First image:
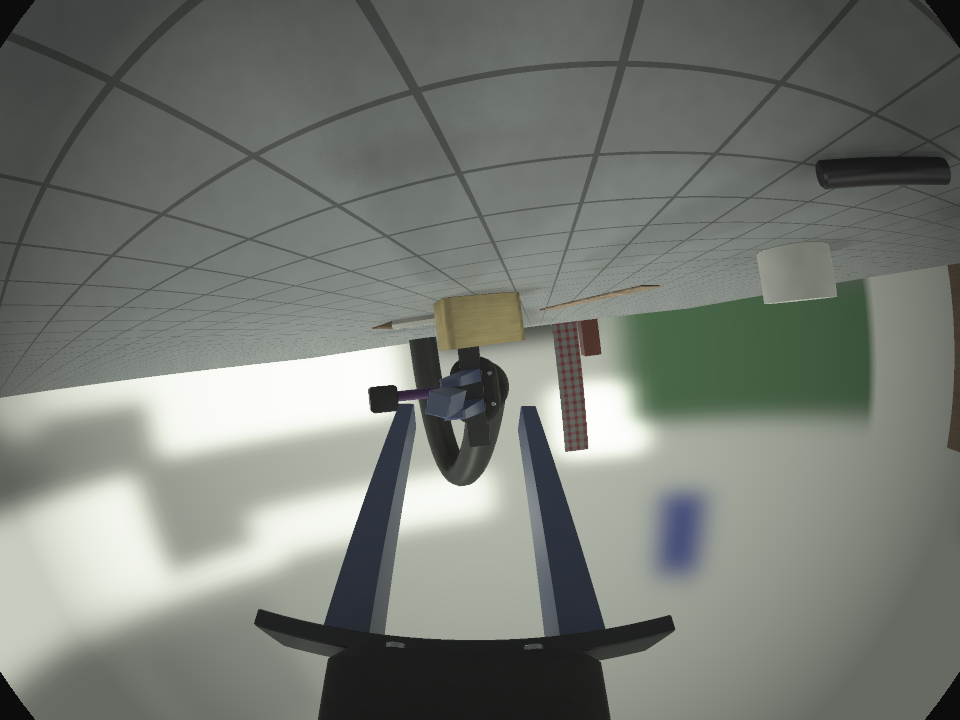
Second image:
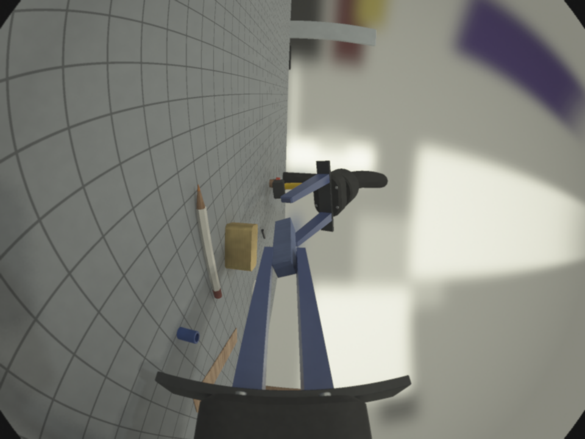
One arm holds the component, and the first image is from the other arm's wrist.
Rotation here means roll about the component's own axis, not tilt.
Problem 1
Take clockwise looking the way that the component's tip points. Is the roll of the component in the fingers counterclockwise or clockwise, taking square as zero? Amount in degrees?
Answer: 19° counterclockwise
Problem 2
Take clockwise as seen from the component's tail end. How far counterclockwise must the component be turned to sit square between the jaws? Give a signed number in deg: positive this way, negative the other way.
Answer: -19
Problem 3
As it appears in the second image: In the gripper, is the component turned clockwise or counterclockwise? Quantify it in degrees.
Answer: 19° counterclockwise
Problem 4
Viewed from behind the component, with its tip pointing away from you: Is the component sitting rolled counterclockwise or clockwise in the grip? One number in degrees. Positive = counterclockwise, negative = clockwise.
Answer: 19
